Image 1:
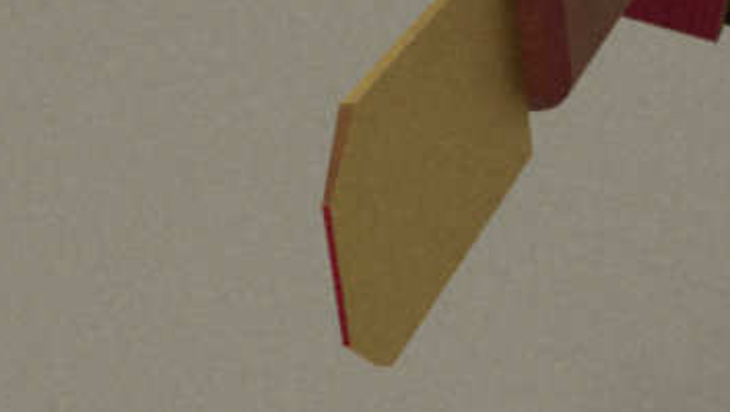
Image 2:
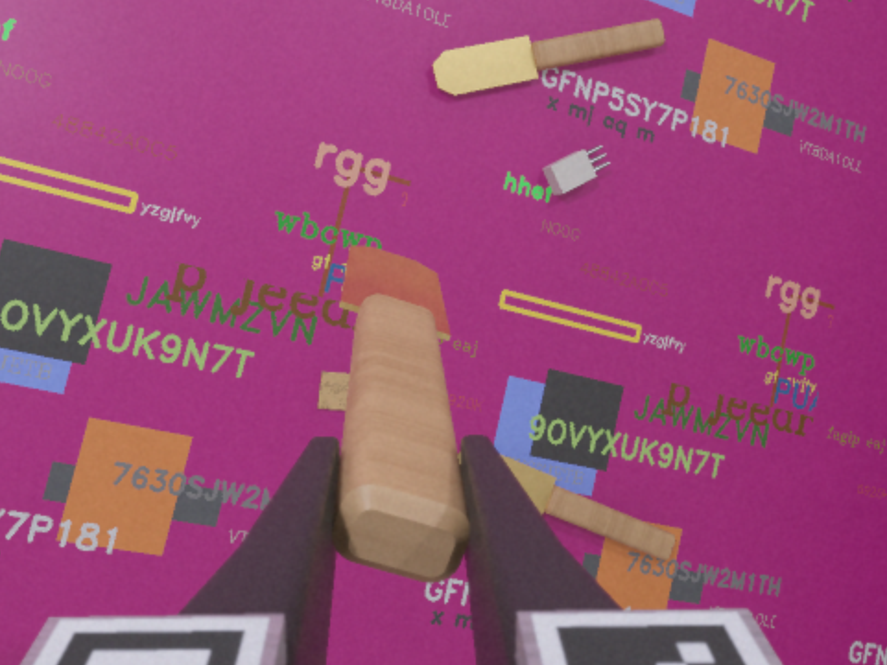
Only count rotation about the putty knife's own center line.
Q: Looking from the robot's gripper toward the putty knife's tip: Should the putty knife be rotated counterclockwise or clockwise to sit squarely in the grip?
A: counterclockwise
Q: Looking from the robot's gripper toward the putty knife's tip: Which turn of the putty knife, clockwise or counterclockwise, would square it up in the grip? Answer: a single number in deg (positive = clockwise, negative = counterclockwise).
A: -19
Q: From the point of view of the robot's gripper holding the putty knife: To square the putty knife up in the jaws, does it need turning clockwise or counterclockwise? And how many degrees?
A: counterclockwise, 19°
